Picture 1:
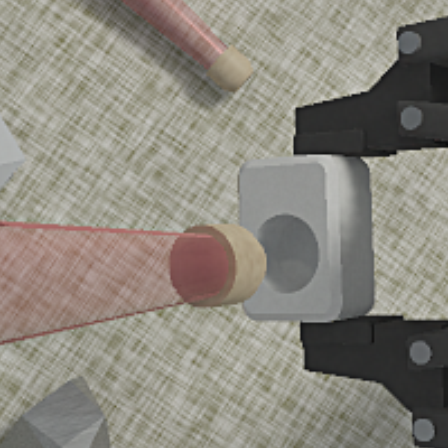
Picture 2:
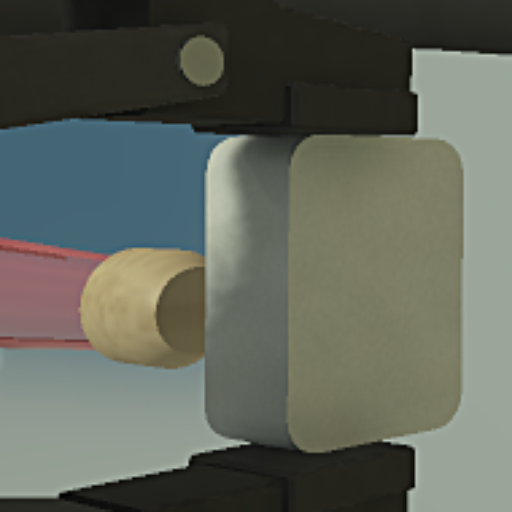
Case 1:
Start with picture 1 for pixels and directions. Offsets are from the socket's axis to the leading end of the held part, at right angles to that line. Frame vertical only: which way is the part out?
Toward the bottom
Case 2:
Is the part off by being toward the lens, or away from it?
Toward the lens, 0.9 mm.
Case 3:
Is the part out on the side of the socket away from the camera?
No
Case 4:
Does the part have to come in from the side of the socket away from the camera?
No
